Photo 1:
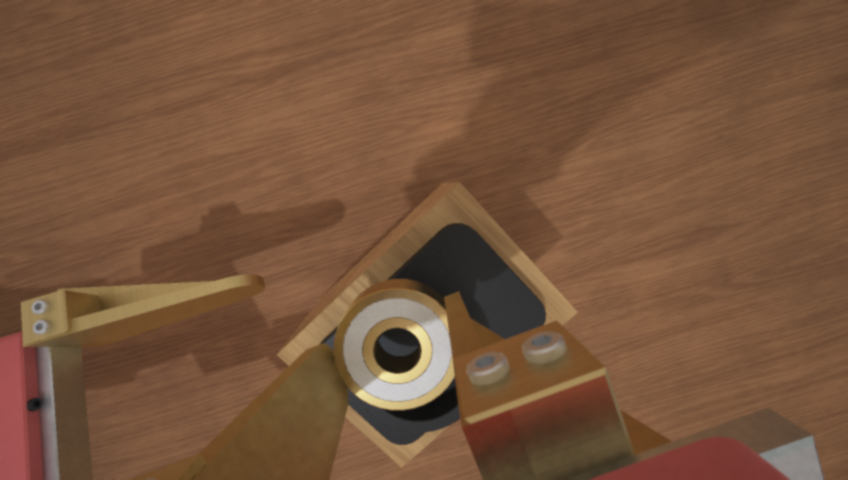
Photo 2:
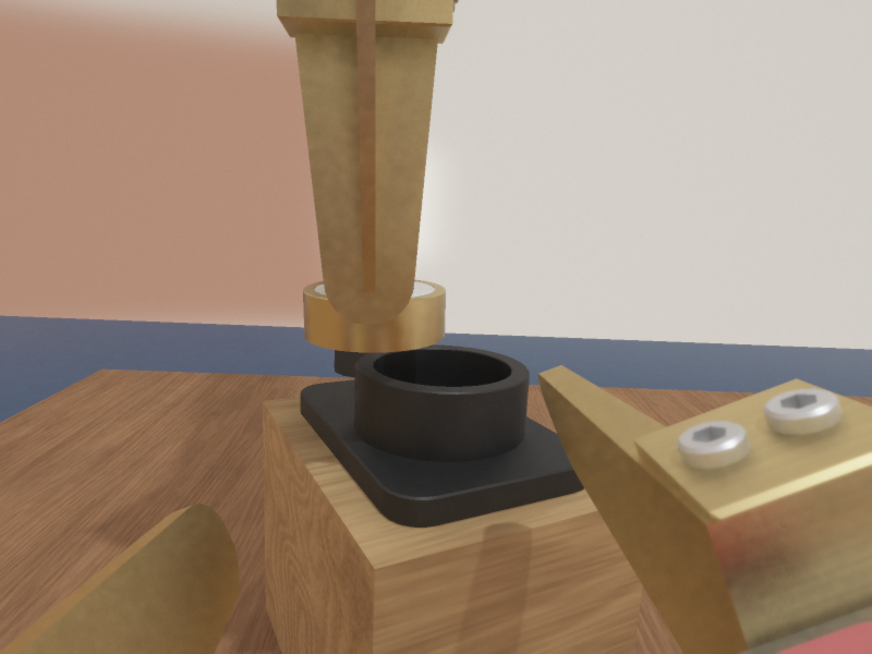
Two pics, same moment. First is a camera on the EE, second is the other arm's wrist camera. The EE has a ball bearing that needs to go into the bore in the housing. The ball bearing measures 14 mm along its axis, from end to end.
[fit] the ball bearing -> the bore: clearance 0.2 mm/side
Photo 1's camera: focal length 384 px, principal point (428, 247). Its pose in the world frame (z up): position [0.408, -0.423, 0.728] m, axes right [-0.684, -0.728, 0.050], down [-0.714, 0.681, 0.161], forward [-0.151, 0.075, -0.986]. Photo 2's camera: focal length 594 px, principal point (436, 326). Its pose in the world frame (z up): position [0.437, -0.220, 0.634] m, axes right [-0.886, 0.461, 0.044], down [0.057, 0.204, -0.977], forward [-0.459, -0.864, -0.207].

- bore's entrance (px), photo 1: (419, 372)
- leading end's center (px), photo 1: (399, 335)
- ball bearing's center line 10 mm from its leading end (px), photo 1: (398, 346)
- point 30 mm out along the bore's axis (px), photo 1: (422, 417)
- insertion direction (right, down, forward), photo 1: [-0.05, -0.16, 0.99]
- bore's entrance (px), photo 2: (442, 365)
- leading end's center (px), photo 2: (375, 333)
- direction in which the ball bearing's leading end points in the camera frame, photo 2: [-0.02, 0.97, 0.23]
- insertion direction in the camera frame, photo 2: [-0.04, 0.98, 0.21]
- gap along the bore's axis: 9.6 mm
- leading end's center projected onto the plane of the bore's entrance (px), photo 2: (374, 364)
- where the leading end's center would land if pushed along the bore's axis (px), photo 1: (400, 325)
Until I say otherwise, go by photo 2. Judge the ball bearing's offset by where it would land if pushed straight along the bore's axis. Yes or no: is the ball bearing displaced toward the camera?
Yes
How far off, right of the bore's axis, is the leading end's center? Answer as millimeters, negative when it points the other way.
-20.9
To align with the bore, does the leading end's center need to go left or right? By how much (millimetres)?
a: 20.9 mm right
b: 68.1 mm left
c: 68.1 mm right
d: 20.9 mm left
a
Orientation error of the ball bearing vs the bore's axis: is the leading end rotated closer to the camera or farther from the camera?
farther
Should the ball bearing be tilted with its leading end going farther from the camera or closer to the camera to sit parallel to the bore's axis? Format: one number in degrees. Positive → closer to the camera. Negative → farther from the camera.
+2
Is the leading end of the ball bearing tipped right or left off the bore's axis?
right
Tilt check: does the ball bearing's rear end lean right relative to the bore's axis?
no
